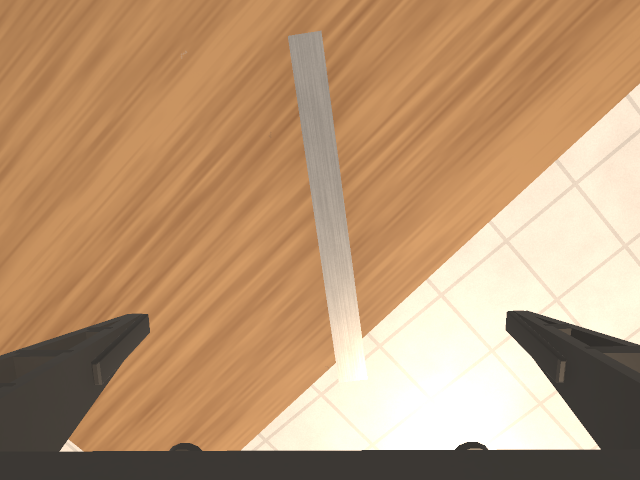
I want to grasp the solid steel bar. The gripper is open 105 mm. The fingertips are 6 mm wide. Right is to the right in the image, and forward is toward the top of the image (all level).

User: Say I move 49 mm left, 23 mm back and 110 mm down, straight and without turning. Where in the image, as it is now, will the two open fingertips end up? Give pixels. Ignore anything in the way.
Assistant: [141, 283] and [332, 281]

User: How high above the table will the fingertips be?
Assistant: 11 mm

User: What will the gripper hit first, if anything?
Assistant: The solid steel bar
